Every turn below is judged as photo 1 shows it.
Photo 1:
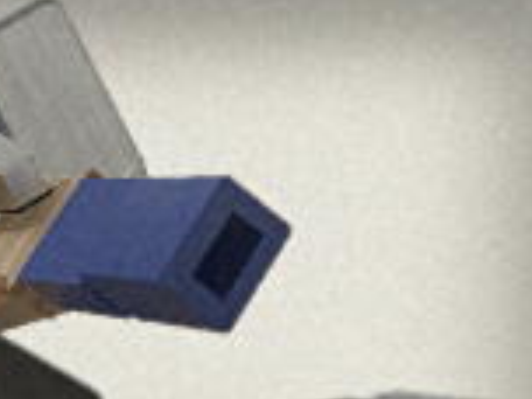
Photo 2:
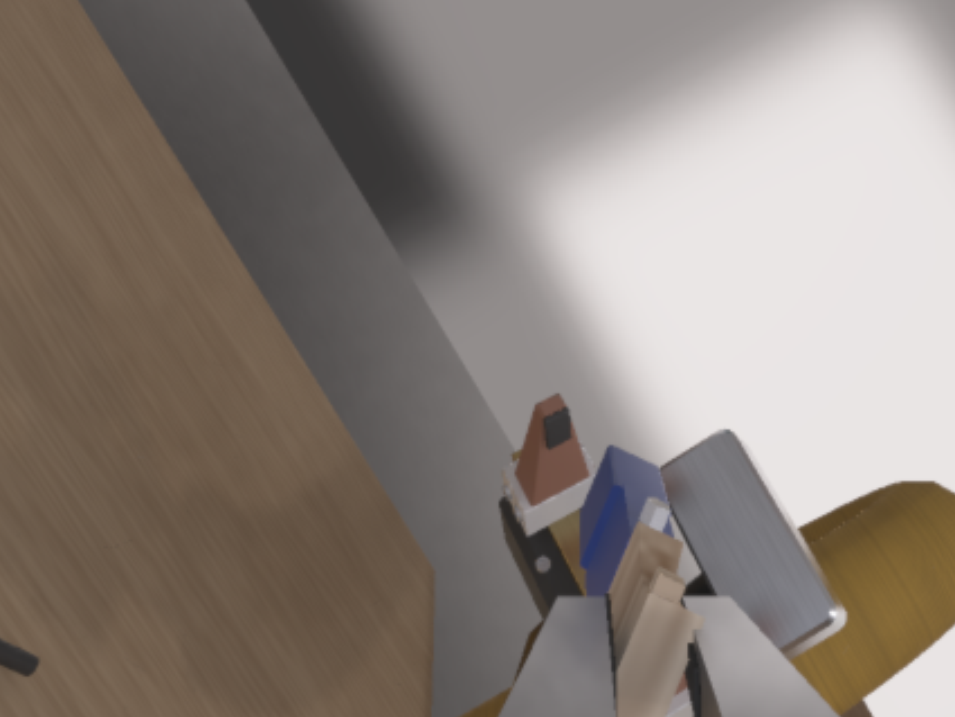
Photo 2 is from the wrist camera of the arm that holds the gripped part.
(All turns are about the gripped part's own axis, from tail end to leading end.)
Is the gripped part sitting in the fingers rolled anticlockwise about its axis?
Yes
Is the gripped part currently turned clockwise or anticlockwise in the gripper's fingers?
Anticlockwise
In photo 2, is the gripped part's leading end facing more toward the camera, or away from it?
Away
